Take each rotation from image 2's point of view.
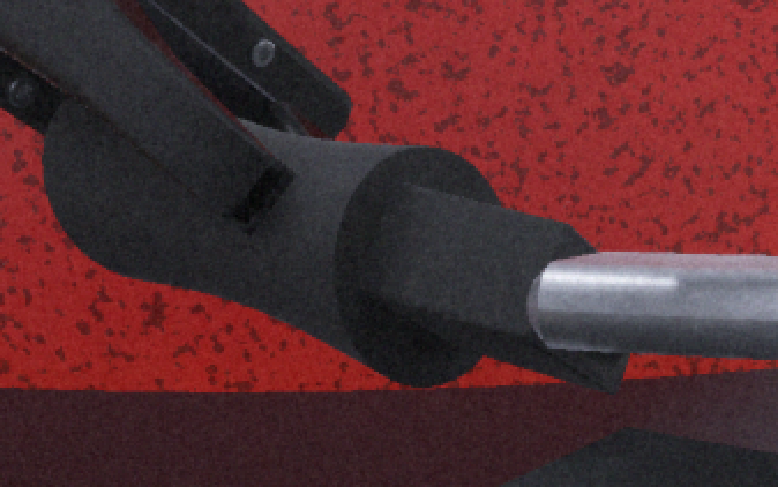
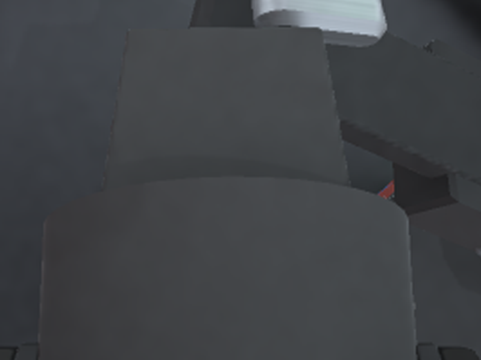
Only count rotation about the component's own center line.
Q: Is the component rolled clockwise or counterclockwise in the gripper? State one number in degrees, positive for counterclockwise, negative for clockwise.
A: 0.0
